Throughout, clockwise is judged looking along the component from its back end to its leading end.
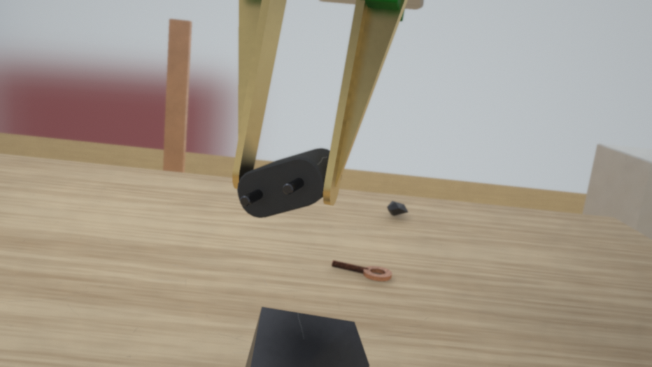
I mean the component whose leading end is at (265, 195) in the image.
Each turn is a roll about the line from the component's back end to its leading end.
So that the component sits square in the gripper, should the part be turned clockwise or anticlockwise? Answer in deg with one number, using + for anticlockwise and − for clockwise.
24

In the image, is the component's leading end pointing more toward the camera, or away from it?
Toward
